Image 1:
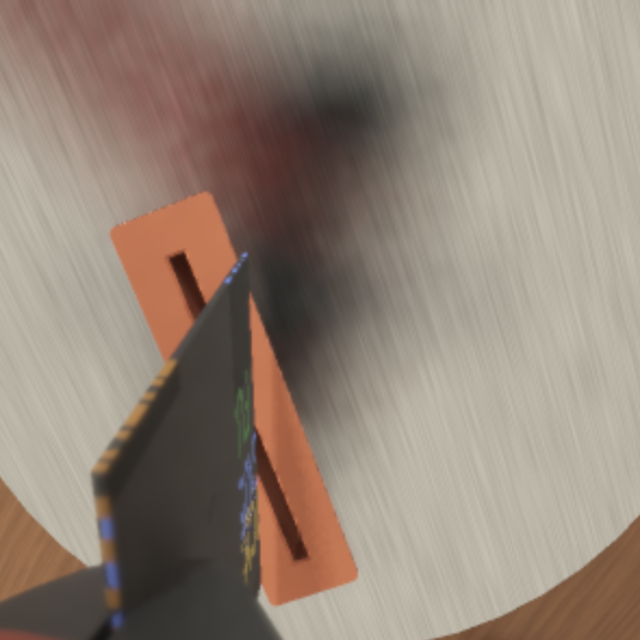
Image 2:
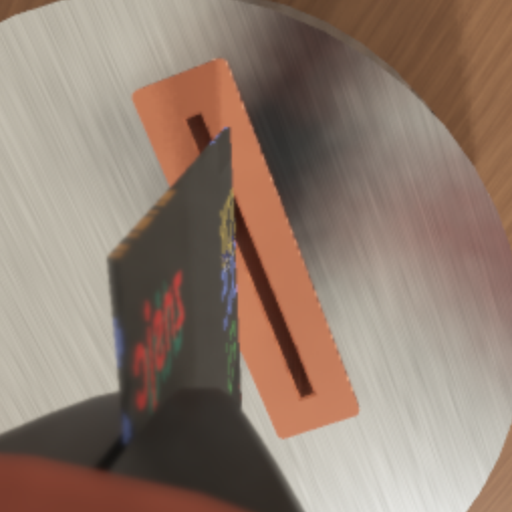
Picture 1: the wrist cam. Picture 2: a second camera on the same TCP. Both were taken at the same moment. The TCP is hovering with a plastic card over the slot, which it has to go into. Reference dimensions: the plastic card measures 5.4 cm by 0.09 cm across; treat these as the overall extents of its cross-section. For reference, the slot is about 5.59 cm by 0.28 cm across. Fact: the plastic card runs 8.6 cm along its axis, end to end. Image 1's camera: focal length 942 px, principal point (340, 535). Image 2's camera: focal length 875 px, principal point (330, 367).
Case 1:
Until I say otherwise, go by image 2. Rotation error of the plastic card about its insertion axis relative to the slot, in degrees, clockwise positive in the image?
+20
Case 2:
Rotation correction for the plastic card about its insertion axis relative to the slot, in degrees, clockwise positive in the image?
-20
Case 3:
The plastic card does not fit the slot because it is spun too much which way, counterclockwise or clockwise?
clockwise
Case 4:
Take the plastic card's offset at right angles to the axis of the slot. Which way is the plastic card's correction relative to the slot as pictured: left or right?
Right
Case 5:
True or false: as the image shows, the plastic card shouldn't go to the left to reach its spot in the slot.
True
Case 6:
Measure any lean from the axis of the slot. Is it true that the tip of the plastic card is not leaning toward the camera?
Yes
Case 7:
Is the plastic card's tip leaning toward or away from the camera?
It's leaning away from the camera.
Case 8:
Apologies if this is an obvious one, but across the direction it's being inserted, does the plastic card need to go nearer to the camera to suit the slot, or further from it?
nearer
